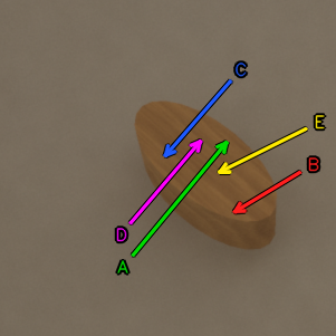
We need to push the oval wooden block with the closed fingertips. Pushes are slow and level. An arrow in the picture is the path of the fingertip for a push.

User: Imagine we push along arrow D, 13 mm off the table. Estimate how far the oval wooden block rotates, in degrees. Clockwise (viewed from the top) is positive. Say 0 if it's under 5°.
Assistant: 40
